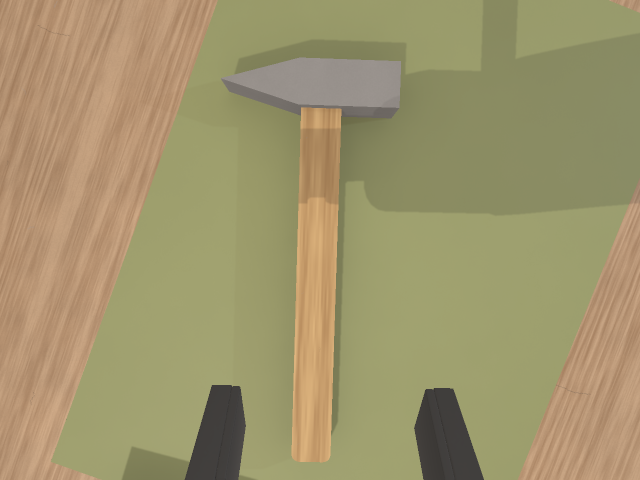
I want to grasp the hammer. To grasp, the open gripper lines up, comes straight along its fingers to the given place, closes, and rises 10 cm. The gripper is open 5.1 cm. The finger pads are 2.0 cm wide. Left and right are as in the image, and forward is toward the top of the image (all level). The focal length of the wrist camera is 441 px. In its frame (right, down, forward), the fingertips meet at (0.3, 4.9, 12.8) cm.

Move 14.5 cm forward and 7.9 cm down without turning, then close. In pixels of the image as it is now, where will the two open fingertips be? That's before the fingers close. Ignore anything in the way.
(267, 18) and (379, 21)

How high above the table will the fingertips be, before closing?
4.6 cm

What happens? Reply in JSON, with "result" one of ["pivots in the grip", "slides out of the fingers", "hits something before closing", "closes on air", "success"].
{"result": "closes on air"}

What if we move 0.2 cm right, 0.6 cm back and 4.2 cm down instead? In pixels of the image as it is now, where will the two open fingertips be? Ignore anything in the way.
(265, 375) and (397, 377)

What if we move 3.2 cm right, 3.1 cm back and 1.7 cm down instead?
(349, 474) and (501, 476)
